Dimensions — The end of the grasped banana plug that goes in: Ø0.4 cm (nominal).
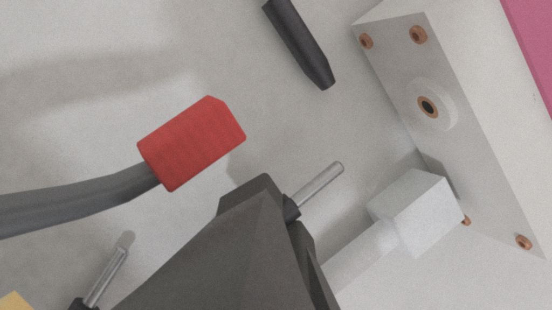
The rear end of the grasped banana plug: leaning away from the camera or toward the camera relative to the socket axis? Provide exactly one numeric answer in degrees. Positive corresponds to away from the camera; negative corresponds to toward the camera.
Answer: 2

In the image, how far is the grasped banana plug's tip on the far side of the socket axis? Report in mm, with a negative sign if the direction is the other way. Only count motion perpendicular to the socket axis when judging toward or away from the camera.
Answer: 8.2

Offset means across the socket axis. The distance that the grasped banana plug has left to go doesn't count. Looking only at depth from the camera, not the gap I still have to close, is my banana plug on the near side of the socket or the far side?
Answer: It's on the far side.

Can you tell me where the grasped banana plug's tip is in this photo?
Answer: [341, 164]

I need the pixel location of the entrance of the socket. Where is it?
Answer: [427, 107]

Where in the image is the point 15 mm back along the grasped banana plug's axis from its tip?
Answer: [300, 197]

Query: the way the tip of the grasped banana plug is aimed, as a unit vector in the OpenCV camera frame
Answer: [0.77, -0.61, 0.16]

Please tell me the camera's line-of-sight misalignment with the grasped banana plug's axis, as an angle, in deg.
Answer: 76 degrees

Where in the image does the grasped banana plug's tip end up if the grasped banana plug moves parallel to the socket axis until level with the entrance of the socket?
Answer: [410, 108]

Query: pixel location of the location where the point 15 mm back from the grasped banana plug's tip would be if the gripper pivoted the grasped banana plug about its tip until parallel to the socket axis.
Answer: [300, 197]
